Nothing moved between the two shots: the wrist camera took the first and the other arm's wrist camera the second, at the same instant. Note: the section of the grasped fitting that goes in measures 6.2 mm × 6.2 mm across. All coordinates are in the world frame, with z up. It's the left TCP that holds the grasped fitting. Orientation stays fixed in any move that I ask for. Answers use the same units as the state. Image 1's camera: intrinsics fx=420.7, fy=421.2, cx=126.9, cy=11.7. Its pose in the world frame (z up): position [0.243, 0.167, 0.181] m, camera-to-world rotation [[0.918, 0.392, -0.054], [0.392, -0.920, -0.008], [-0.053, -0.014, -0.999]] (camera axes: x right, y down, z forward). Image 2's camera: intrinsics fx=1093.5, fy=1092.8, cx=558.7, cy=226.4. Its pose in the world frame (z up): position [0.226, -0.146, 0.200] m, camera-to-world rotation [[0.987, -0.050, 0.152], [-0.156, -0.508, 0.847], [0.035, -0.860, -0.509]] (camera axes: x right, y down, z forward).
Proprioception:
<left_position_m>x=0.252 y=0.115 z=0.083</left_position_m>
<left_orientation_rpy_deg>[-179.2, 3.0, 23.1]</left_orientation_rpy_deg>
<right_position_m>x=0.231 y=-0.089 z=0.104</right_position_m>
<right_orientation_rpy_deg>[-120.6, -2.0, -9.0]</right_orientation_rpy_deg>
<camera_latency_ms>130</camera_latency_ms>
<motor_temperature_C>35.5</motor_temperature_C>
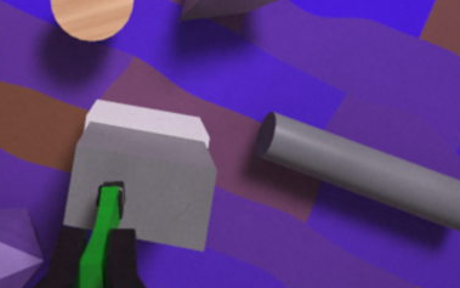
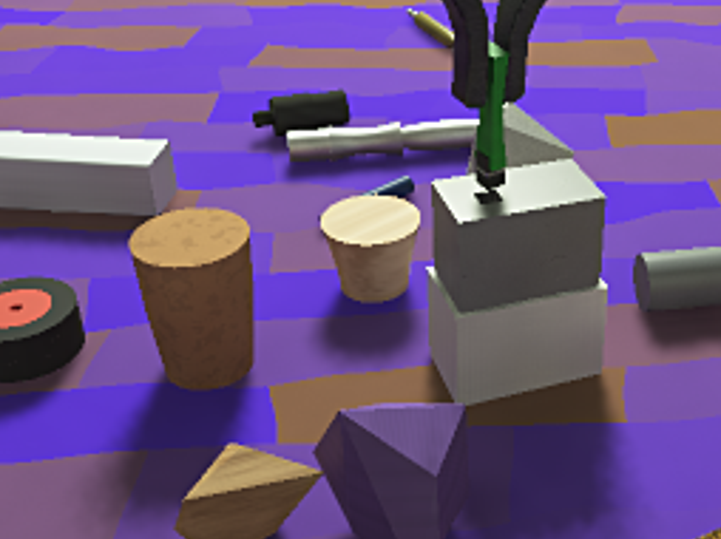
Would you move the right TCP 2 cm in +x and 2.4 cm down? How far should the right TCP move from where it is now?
x=0.020 y=0.000 z=-0.024
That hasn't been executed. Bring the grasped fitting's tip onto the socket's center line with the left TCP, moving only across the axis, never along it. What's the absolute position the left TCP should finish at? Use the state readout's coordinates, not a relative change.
x=0.251 y=0.111 z=0.083
